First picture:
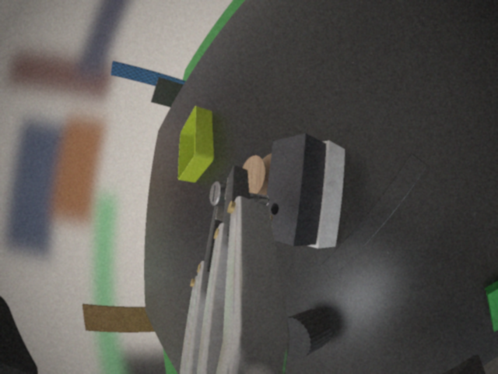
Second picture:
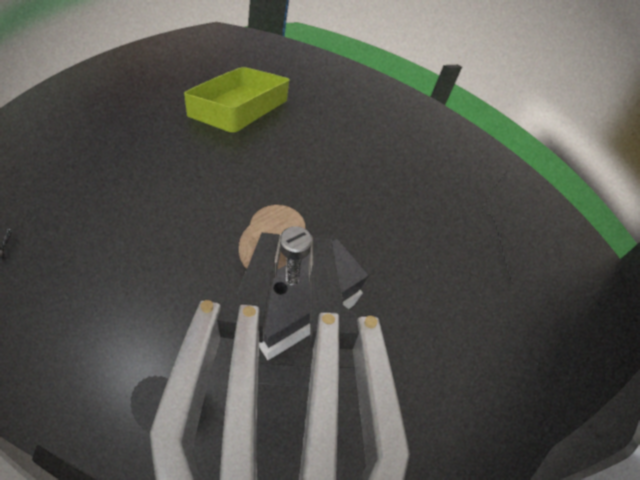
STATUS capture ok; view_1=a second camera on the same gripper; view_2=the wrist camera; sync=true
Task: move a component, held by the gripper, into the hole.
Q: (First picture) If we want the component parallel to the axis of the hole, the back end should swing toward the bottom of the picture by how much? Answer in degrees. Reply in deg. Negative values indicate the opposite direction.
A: 0

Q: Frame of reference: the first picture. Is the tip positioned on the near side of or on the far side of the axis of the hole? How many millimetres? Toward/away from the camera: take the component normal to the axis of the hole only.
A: Near side, 3.6 mm

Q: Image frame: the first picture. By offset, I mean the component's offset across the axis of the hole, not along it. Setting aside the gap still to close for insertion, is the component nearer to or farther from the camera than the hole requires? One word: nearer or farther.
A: nearer

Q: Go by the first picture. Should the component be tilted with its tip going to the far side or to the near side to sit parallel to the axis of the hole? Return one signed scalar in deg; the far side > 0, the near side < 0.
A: +2

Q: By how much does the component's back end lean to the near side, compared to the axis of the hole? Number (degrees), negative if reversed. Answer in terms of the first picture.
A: -2

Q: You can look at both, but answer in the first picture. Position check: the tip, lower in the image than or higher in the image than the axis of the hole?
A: Higher

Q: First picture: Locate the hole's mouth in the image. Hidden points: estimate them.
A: [274, 209]

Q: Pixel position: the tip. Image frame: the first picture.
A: [266, 200]

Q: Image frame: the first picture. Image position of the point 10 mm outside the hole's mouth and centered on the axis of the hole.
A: [264, 207]

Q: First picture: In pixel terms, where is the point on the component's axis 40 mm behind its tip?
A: [214, 193]

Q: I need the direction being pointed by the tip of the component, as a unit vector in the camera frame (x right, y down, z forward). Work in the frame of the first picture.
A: [0.84, 0.14, 0.52]

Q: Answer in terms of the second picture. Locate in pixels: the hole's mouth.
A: [280, 288]

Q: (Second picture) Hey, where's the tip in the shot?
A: [292, 279]

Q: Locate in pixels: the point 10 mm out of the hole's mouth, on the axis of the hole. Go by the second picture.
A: [281, 280]

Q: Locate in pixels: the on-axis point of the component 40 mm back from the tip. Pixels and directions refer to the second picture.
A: [296, 238]

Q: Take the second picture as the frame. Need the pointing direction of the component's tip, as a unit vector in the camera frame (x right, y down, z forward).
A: [-0.13, 0.61, 0.78]

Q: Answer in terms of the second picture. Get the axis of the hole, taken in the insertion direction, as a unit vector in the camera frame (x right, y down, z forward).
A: [-0.16, 0.58, 0.80]

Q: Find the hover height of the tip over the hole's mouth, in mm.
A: 12.2 mm

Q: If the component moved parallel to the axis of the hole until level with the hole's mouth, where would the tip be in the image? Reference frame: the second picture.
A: [290, 288]

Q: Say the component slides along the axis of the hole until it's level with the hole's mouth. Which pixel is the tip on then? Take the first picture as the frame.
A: [278, 202]

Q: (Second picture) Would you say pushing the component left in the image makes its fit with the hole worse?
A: No

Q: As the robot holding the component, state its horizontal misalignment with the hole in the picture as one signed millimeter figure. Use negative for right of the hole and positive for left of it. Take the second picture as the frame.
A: -6.4 mm
